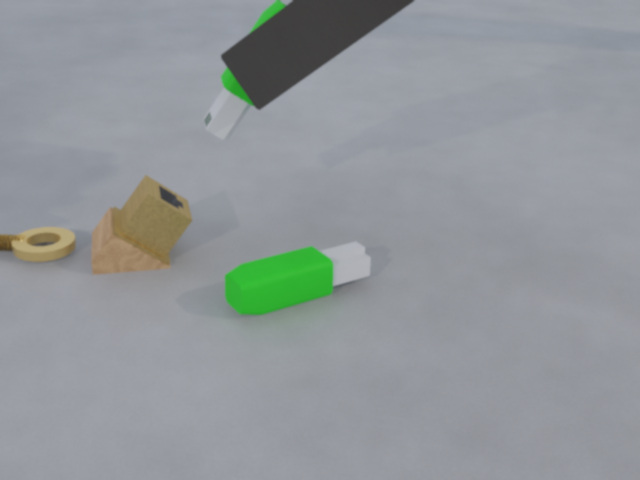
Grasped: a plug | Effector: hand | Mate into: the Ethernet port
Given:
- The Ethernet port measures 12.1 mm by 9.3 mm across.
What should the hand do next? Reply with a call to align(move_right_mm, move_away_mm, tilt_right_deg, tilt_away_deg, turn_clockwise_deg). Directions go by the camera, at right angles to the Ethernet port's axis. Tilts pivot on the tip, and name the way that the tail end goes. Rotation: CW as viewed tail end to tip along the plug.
align(1.3, -2.8, 2, 3, -1)
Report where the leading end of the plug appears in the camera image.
(212, 129)
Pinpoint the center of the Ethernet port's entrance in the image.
(168, 197)
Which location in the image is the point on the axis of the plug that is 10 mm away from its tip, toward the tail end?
(229, 105)
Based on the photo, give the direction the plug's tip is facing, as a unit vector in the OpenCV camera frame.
[-0.57, 0.78, 0.26]
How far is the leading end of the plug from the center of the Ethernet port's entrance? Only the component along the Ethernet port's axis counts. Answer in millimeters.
27 mm
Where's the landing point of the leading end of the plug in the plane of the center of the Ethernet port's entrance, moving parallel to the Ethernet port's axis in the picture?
(167, 193)
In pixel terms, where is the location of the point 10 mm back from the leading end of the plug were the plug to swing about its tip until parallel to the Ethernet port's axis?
(230, 105)
